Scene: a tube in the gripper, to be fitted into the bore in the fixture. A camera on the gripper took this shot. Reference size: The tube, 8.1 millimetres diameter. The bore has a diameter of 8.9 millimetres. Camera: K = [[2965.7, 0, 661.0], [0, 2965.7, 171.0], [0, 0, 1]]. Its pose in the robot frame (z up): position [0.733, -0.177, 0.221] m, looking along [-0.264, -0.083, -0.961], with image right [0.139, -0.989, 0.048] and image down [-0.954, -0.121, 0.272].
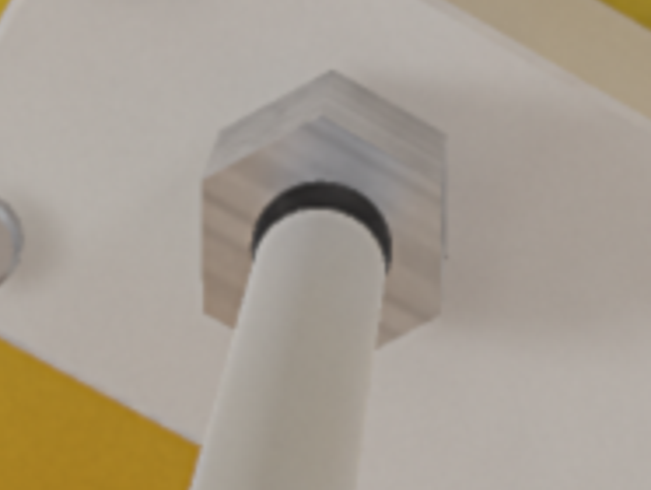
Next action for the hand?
It's lined up and straight, so guide it straight in.
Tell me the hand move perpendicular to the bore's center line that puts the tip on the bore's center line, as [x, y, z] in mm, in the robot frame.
[0.3, 0.1, 0.0]
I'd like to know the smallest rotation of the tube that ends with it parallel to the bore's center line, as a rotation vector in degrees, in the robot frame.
[0, 0, 0]
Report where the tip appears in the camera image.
[319, 272]
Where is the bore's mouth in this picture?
[321, 248]
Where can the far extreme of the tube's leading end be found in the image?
[306, 332]
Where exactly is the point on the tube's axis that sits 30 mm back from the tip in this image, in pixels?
[283, 446]
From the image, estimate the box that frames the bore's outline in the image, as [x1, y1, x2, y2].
[251, 181, 391, 315]
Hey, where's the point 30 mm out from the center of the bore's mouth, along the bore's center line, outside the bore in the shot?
[286, 416]
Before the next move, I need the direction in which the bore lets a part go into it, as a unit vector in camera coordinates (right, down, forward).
[-0.05, -0.27, 0.96]
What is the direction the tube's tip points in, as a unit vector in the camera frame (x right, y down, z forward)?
[-0.05, -0.27, 0.96]
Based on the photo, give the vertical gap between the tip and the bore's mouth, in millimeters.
3.9 mm
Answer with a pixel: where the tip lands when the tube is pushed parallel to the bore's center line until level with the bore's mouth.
[323, 253]
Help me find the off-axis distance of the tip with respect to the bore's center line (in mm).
0.3 mm
